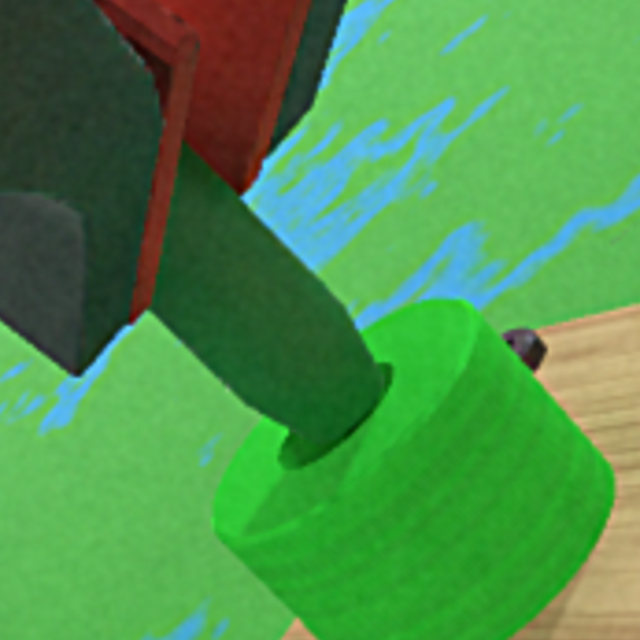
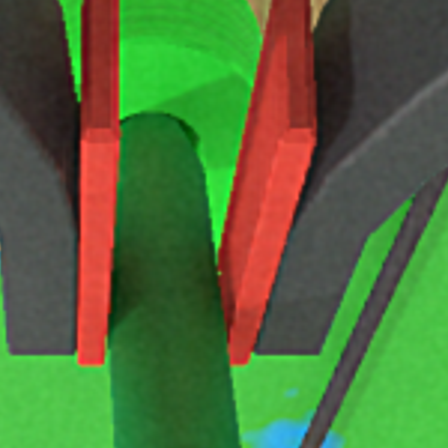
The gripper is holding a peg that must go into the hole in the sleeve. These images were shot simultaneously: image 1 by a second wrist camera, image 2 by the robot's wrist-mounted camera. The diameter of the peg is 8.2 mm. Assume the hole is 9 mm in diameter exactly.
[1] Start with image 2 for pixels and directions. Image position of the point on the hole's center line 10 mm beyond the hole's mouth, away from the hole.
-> (153, 239)
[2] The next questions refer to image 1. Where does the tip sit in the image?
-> (348, 409)
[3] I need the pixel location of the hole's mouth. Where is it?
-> (334, 415)
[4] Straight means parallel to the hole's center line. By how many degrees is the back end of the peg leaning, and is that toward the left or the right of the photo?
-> 2°, toward the left.
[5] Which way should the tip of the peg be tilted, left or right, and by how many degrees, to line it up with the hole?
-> Left, 2 degrees
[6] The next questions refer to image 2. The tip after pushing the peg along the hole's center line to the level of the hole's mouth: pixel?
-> (148, 143)
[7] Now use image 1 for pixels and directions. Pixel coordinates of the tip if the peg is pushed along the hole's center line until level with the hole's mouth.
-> (351, 412)
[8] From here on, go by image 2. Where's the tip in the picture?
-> (148, 145)
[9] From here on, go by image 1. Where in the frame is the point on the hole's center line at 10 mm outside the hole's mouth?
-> (227, 299)
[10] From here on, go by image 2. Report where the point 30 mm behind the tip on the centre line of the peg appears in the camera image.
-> (174, 415)
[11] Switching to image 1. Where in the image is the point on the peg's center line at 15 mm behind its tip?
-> (174, 236)
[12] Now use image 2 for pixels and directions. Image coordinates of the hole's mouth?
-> (148, 163)
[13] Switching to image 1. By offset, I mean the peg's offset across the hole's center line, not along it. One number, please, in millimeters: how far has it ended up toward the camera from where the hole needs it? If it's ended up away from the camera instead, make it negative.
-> +1.6 mm
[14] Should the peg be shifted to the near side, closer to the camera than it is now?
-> No
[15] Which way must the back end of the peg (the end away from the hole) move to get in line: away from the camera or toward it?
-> Toward it
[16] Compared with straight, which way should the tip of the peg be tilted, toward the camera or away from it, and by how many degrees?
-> Away from the camera, 2°
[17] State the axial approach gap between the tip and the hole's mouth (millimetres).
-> 0.3 mm
